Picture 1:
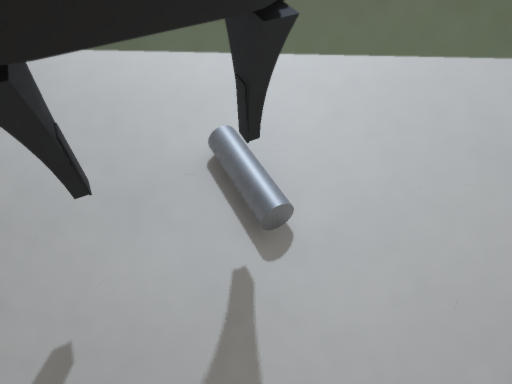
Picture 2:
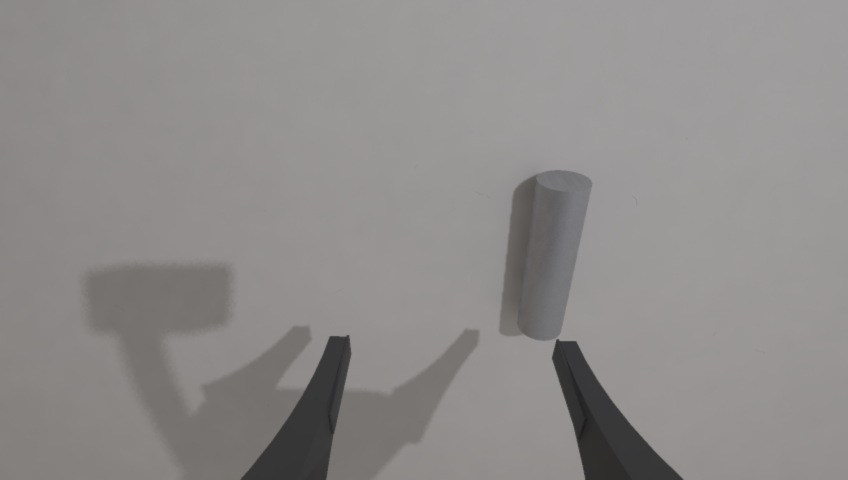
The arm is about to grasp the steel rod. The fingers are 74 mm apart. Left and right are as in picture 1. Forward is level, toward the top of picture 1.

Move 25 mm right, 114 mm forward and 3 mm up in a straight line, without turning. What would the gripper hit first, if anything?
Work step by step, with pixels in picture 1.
Path of the gripper's tip: [171, 161] to [233, 38]
Height above the table: 50 mm to 54 mm
Nothing is in the way.
Answer: Nothing
